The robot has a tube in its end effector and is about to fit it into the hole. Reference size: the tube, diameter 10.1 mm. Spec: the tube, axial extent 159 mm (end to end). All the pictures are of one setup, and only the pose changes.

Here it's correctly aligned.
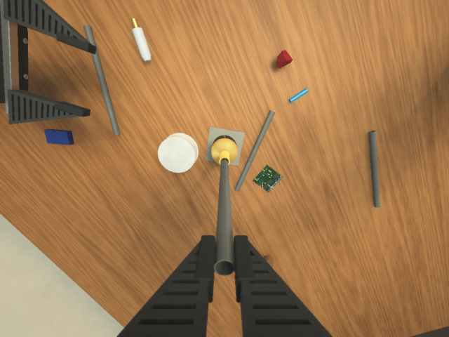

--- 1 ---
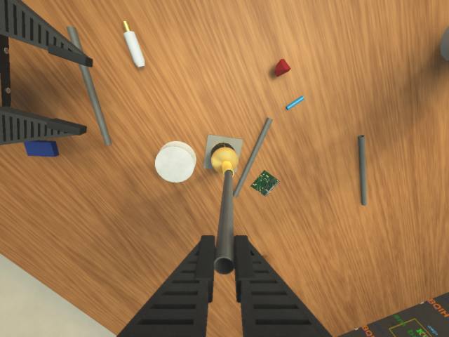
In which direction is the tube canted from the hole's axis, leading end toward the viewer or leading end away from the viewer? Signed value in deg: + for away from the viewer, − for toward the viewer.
9

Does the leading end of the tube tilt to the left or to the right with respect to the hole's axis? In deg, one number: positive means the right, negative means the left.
5

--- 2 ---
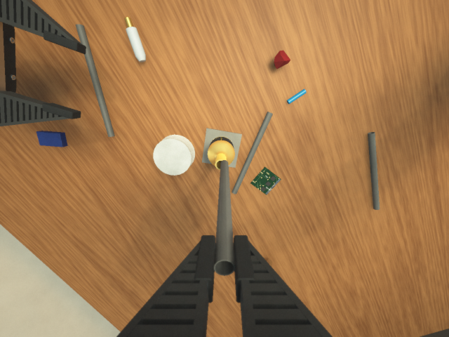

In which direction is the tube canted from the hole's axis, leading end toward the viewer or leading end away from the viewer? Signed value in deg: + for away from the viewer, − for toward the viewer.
0

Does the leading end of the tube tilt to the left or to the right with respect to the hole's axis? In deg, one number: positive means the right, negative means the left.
0

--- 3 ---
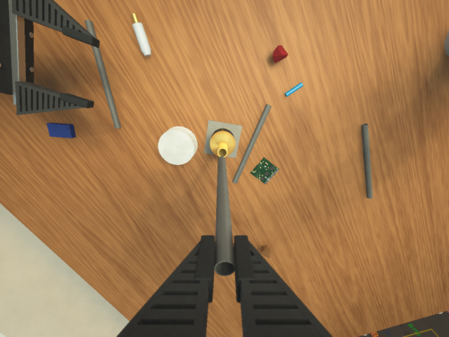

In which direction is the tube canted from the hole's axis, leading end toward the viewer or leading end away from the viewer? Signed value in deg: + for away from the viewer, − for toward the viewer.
-1

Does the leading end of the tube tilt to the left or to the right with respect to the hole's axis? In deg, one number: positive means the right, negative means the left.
-1

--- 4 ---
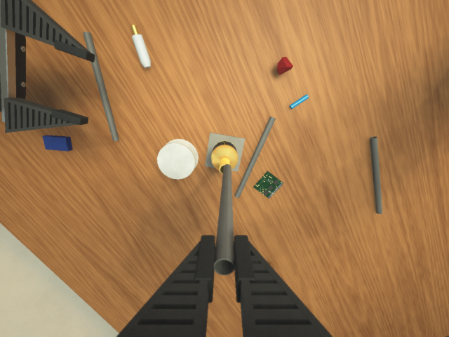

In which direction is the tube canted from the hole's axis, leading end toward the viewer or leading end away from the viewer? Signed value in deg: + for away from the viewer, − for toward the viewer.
1

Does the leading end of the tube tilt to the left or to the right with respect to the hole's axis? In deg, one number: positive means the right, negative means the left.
1

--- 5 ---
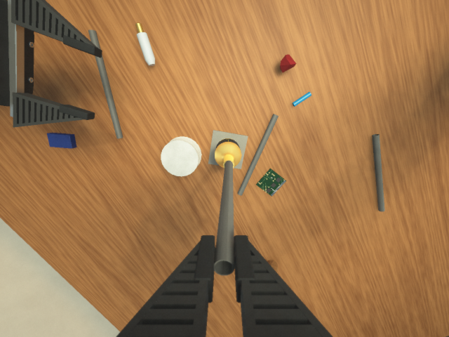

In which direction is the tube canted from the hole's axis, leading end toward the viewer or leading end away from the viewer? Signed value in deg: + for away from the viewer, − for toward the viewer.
-1

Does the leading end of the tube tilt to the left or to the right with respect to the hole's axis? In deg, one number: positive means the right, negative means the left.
2

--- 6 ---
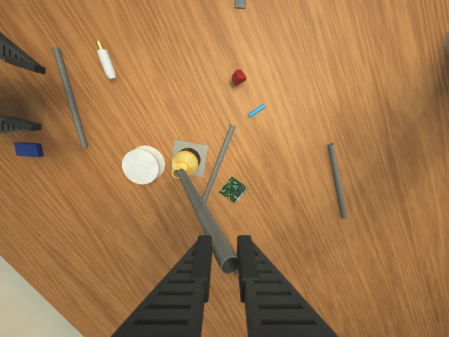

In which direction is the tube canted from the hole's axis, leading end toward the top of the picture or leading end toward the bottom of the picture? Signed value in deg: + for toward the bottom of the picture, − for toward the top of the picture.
0

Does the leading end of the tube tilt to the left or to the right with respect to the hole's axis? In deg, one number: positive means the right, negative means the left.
-21
